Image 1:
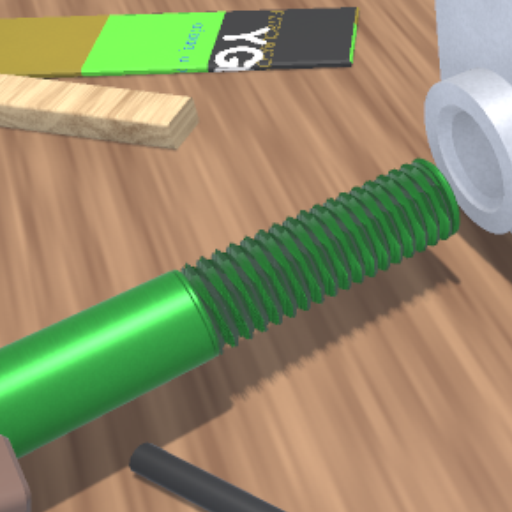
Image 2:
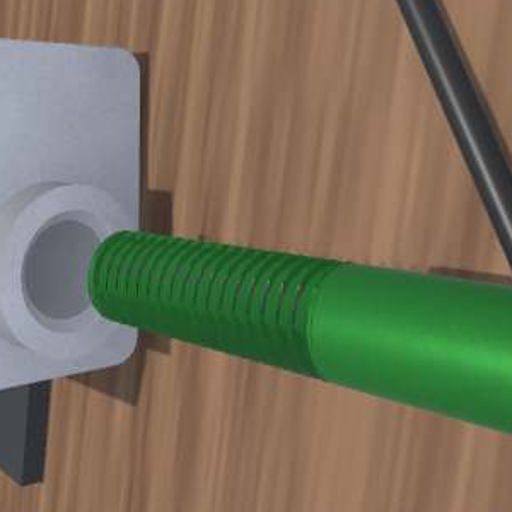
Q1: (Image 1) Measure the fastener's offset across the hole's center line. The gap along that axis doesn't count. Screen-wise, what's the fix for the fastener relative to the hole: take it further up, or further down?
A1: Take it further up on the screen.

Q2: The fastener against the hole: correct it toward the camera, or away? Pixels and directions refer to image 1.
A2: toward the camera

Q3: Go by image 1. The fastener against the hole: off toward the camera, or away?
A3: away

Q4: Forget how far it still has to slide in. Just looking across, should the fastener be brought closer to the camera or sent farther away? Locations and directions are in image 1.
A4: closer
